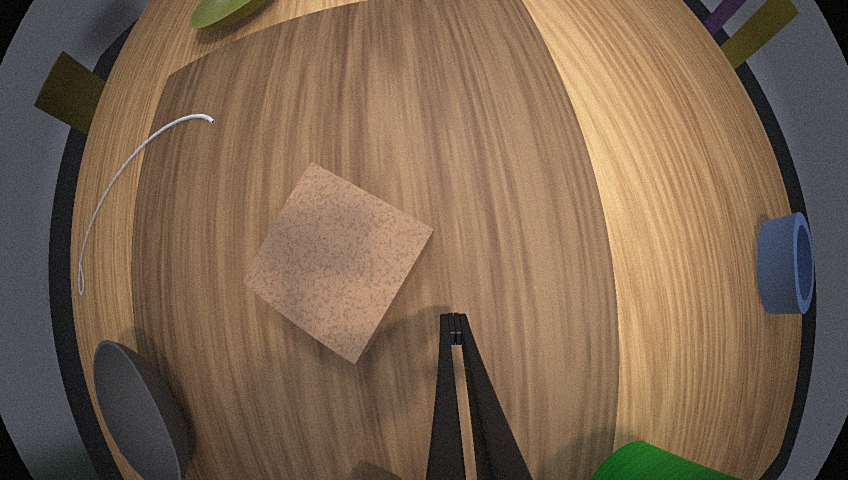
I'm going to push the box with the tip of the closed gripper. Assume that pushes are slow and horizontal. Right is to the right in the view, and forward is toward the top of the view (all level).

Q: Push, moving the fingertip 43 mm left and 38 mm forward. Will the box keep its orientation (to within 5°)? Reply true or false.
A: false
